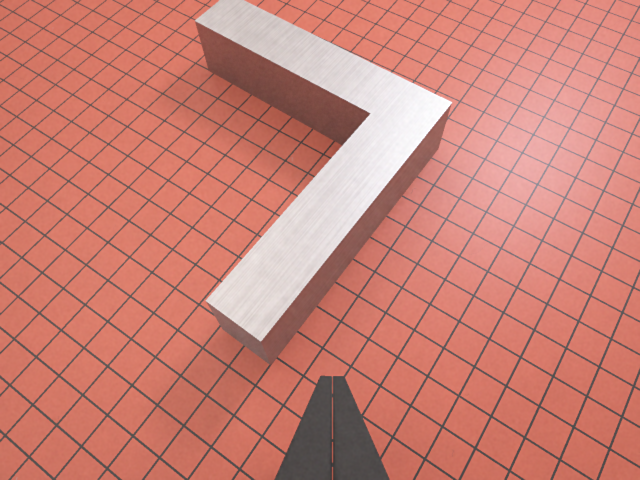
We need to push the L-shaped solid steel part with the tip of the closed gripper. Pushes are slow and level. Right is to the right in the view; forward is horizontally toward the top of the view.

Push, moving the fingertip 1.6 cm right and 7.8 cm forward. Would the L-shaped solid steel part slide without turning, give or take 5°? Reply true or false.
true
